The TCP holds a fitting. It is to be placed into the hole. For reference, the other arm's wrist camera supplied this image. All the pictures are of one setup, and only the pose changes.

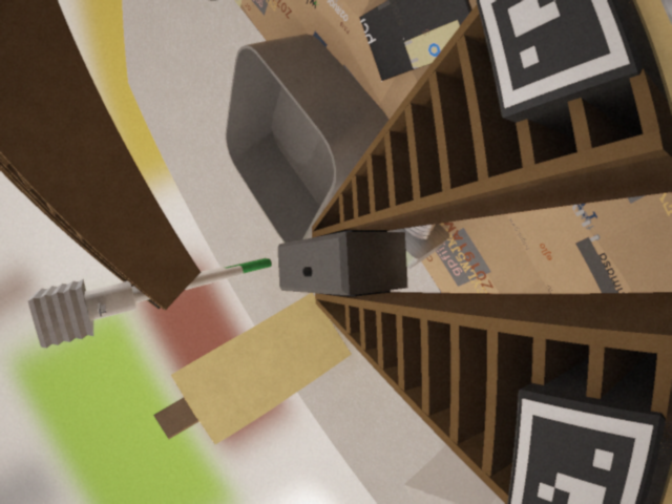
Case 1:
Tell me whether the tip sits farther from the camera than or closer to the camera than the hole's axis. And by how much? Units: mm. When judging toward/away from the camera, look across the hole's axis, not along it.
closer, 2.4 mm

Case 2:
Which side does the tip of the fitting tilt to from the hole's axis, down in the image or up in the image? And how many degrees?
up, 10°

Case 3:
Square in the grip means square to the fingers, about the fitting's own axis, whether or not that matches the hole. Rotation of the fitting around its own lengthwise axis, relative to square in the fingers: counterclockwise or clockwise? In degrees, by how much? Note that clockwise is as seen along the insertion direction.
clockwise, 10°

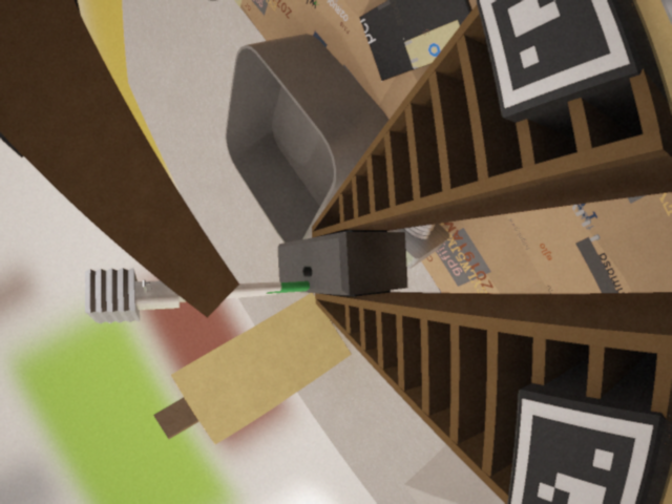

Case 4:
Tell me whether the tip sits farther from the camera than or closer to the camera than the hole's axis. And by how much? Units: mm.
closer, 0.1 mm

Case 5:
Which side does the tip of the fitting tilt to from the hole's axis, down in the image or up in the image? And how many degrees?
down, 1°

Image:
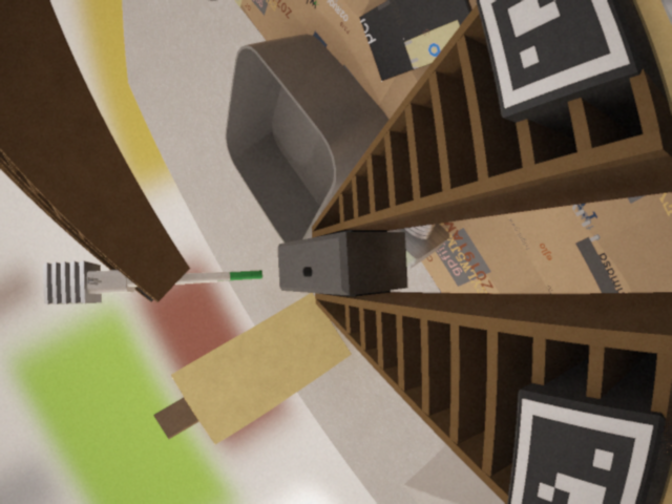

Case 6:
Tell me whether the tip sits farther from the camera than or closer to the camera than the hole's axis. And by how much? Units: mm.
farther, 0.2 mm

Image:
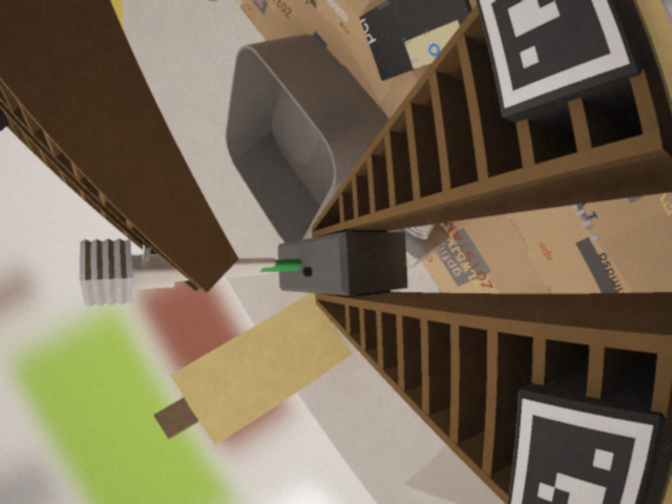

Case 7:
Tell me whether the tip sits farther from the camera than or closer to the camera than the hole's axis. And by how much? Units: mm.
farther, 2.3 mm

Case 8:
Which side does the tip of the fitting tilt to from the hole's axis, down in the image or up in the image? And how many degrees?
0°

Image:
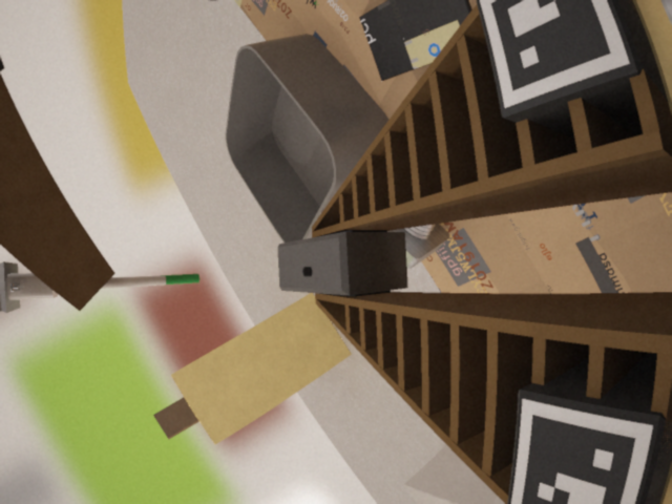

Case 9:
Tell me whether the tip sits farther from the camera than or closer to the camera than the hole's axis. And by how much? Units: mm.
0.0 mm

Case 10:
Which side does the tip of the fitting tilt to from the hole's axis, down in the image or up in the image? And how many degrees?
0°

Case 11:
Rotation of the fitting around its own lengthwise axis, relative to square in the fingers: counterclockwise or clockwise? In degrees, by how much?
0°

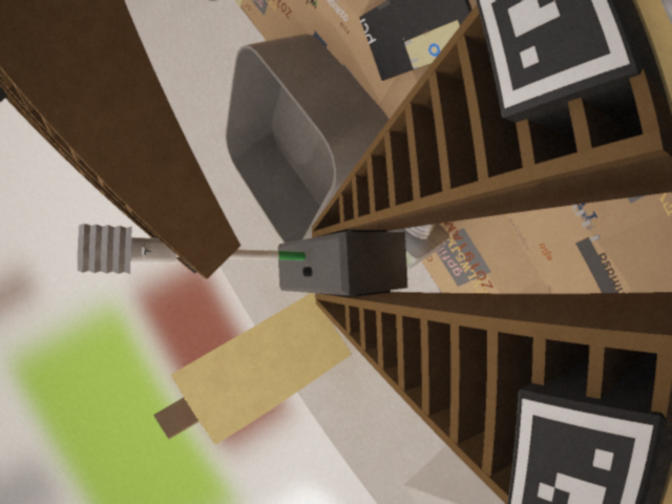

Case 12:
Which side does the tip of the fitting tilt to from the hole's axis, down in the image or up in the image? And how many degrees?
down, 4°

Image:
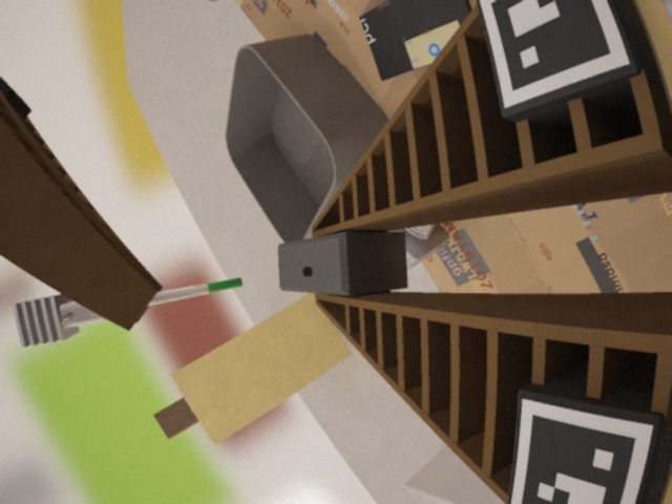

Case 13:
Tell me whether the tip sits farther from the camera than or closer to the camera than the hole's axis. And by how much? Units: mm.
closer, 1.9 mm

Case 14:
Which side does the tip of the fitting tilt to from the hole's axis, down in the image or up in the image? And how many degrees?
up, 7°

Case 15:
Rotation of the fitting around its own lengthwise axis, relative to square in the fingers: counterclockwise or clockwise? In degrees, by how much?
0°

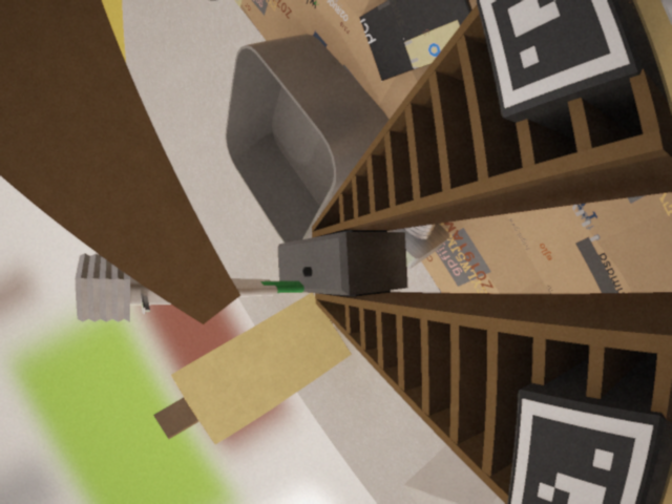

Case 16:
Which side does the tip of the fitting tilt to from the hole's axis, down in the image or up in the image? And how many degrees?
down, 3°
